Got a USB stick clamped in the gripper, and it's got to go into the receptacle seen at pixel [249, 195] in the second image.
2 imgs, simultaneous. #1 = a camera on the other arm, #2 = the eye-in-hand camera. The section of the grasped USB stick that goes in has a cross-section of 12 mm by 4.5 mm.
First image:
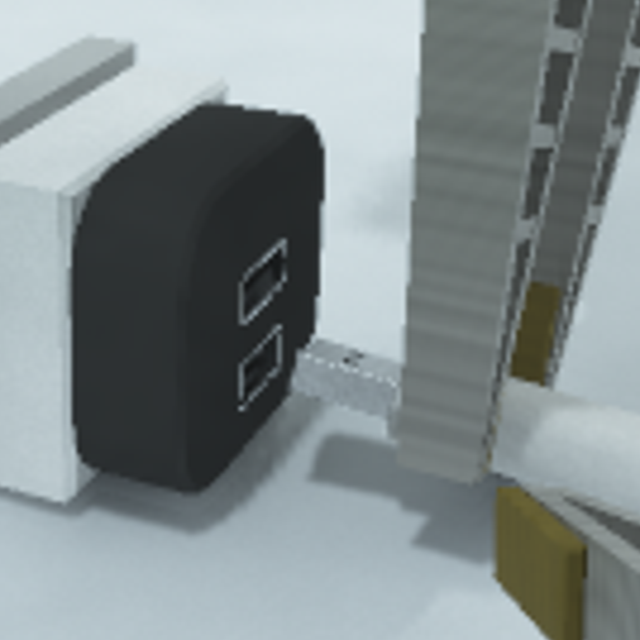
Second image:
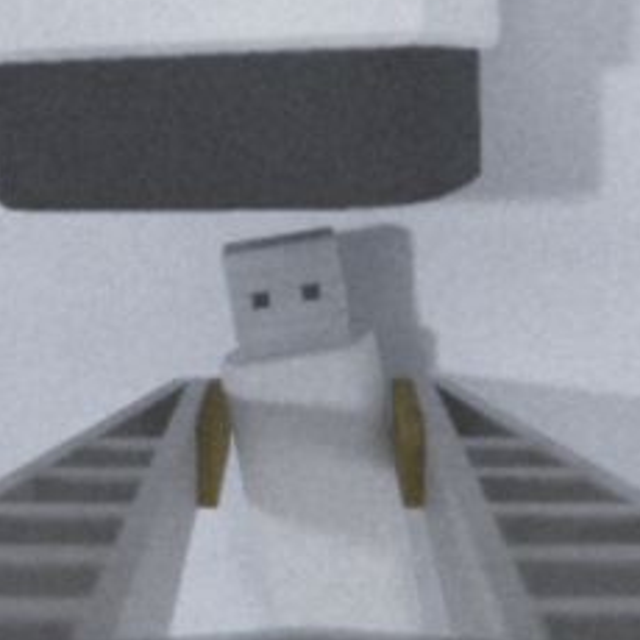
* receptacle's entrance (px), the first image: [263, 281]
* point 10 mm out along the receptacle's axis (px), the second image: [253, 295]
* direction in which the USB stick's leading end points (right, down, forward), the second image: [-0.17, -0.96, -0.21]
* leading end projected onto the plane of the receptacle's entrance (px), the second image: [274, 186]

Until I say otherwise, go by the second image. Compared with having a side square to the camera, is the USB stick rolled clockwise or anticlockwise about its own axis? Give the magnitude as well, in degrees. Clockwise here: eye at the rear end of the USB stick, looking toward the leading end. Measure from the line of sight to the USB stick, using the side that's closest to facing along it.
anticlockwise, 3°

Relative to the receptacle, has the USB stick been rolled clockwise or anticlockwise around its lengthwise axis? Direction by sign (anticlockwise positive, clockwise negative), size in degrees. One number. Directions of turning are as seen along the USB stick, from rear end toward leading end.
-17

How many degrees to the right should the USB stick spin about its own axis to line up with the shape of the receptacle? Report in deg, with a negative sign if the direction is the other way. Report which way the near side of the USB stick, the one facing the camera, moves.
-17
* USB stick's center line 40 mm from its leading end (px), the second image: [338, 582]
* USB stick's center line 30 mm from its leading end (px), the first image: [557, 440]

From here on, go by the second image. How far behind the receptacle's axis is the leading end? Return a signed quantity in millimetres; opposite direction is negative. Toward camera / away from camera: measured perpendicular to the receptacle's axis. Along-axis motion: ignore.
9

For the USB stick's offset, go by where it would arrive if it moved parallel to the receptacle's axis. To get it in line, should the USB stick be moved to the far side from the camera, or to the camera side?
To the camera side, 9 mm.

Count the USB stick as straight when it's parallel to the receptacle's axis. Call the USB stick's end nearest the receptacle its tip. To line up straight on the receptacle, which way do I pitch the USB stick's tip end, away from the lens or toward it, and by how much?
Away from the lens, 6°

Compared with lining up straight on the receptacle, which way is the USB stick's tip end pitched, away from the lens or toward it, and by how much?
Toward the lens, 6°

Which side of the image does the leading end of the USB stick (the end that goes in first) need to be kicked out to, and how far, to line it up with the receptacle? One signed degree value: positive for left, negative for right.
-8°
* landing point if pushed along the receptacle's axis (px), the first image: [259, 352]
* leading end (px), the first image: [302, 362]
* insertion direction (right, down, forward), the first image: [-0.88, -0.18, 0.44]
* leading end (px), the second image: [276, 238]
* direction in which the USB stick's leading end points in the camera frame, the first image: [-0.91, -0.28, 0.30]
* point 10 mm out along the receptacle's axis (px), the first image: [344, 297]
